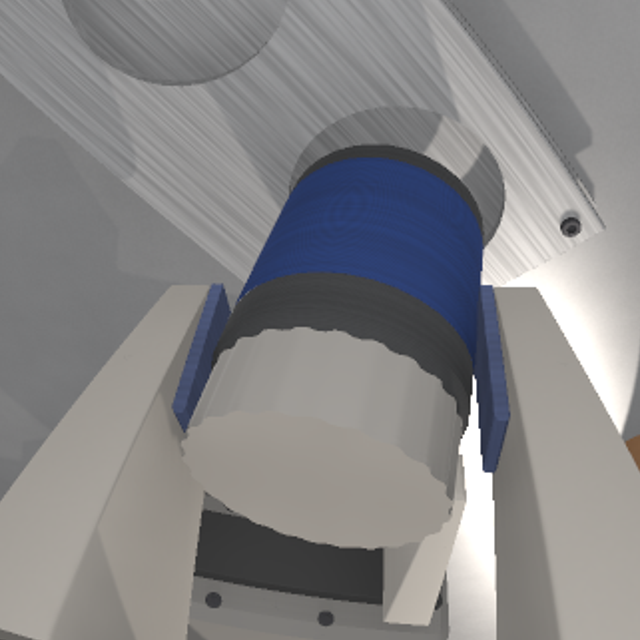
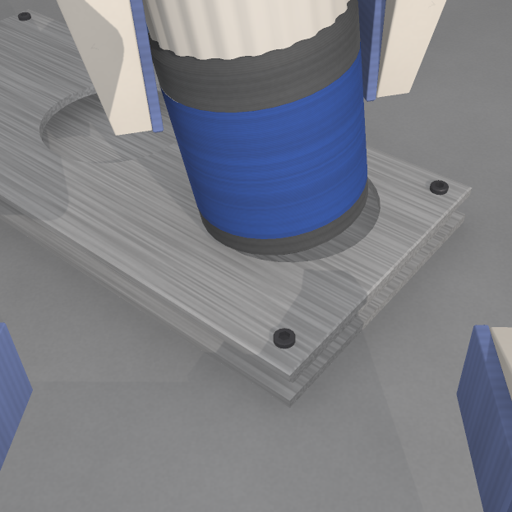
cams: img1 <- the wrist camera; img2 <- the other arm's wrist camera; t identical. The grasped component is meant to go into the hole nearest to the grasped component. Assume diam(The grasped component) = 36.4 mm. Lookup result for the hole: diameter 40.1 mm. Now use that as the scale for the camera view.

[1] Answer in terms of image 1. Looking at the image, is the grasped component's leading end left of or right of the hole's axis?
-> Left
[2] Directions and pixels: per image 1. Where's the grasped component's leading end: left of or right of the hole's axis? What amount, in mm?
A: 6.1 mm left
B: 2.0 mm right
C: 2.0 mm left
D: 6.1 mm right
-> C
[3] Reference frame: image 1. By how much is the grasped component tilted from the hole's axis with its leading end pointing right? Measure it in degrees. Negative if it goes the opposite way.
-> 8
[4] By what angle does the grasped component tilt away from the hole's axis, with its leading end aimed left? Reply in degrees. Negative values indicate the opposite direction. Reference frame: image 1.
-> -8
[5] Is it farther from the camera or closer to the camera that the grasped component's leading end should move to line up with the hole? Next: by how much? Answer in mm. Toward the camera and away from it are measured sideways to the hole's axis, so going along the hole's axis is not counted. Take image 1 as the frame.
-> Closer, 3.2 mm
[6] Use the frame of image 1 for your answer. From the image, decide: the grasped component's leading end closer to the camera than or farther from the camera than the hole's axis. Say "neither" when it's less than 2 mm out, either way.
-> Farther
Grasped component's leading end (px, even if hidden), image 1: [385, 225]
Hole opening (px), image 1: [397, 204]
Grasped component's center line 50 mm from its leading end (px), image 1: [321, 461]
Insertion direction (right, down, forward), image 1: [0.04, -0.67, 0.74]
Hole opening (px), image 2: [290, 201]
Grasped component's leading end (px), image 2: [284, 202]
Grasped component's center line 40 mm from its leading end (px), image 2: [251, 21]
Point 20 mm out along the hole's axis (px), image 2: [289, 121]
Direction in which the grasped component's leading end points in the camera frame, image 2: [0.16, 0.65, 0.75]
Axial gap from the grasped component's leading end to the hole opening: 2.3 mm
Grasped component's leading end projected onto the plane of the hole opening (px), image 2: [284, 211]
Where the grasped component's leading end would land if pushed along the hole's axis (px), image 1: [385, 217]
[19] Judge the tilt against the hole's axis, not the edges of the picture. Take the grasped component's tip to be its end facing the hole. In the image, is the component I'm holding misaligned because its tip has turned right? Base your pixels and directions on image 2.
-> Yes
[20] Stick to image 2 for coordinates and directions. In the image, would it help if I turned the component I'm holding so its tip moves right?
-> No
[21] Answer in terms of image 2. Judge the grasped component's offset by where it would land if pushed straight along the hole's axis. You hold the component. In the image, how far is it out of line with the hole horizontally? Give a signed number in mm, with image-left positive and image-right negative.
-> +1.3 mm
